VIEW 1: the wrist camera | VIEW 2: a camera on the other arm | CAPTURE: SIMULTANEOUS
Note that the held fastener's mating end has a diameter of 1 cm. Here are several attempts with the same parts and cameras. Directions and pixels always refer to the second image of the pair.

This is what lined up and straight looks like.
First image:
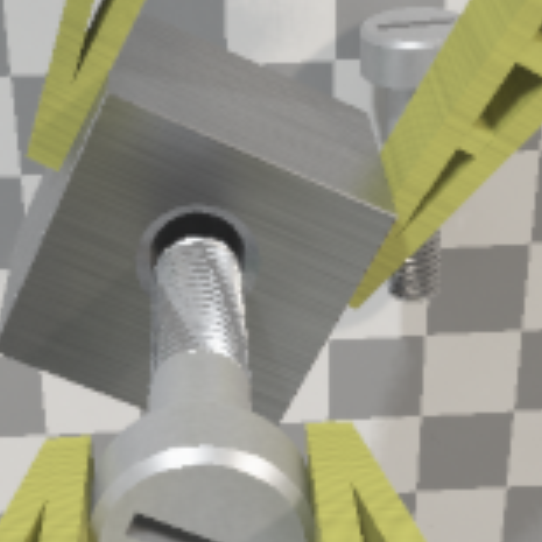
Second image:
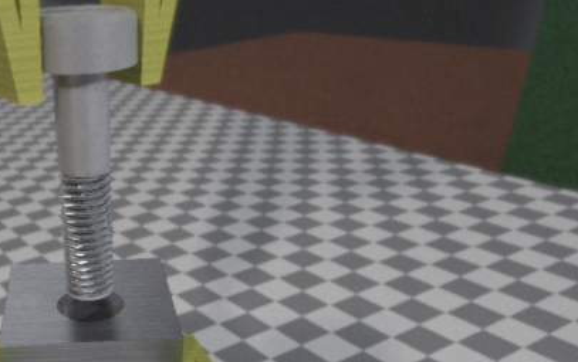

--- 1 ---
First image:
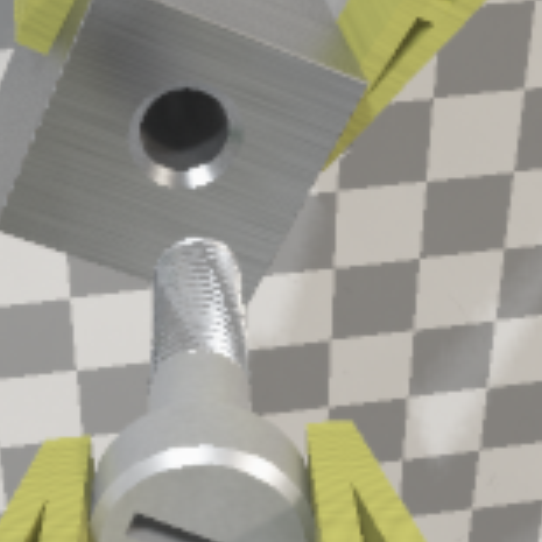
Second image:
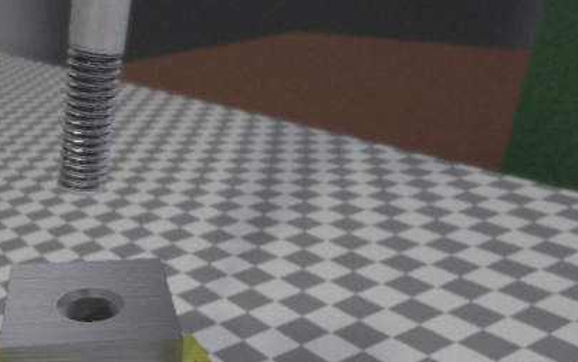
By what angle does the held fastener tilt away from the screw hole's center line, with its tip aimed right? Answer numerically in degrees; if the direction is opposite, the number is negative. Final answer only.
-9
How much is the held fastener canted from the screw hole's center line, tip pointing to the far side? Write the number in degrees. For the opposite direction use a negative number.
+2

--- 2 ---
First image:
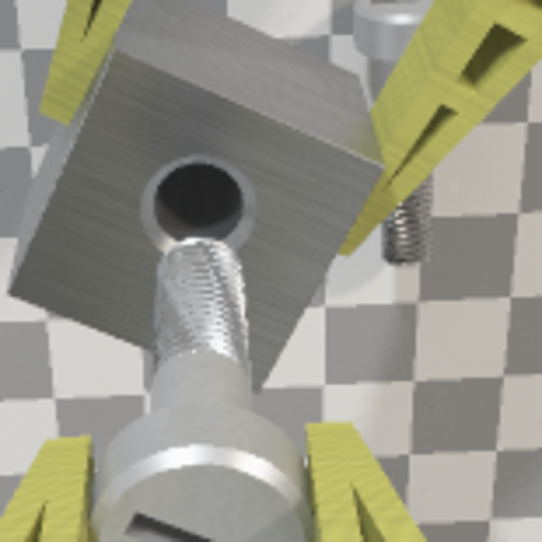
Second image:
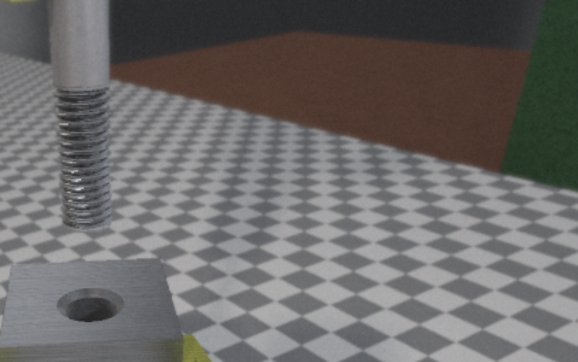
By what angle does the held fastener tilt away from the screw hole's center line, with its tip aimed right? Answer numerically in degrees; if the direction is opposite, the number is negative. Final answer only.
0
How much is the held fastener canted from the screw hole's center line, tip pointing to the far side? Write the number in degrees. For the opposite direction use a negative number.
0
